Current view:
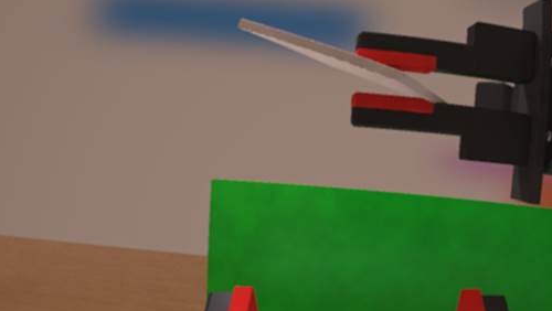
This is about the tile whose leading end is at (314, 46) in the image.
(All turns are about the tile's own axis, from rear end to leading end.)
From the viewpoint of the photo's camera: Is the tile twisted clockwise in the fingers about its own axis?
Yes

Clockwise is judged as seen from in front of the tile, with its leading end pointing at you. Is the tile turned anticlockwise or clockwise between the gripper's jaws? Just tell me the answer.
Clockwise

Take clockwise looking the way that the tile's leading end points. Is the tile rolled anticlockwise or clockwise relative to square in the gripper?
Anticlockwise

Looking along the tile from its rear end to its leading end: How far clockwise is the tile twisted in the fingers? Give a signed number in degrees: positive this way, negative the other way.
-18
